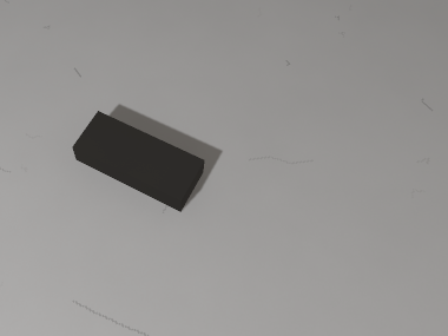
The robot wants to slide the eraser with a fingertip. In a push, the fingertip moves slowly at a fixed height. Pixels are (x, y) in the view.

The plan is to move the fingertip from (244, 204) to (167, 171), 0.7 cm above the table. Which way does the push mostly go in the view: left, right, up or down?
left

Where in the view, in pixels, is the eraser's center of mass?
(138, 159)

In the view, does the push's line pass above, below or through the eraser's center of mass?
Through it

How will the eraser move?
It slides along with almost no turn.
